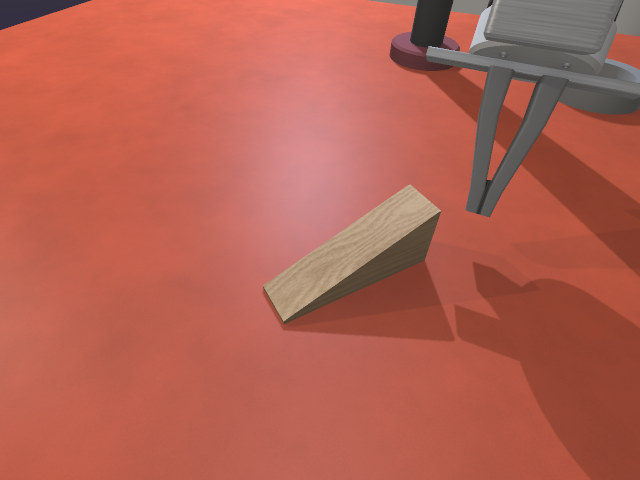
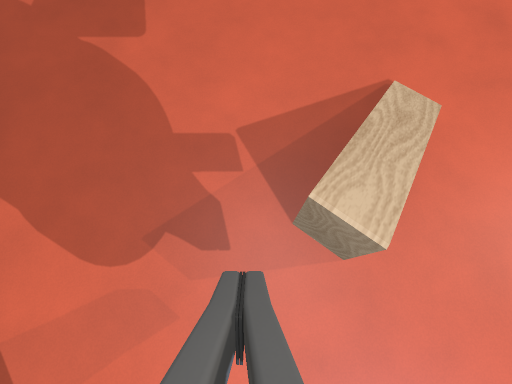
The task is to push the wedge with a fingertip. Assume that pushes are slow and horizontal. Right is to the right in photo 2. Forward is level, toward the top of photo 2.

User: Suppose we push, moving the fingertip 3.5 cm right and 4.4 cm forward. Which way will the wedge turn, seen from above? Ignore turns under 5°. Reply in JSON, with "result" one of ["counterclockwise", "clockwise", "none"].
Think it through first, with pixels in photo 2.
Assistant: The push goes from [243, 291] to [329, 178].
In photo 2, it goes mostly up.
The center of mass is at [367, 172]. Projected to the push's height, it's at [378, 161].
The push's line passes left of the center of mass.
Pushing up, left of the center of mass, turns it clockwise.
Answer: {"result": "clockwise"}

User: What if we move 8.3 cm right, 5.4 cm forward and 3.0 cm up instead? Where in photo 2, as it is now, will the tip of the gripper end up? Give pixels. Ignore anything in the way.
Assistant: [499, 115]

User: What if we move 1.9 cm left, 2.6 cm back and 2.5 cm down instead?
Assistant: [200, 354]

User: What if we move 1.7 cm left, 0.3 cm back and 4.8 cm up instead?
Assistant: [135, 318]
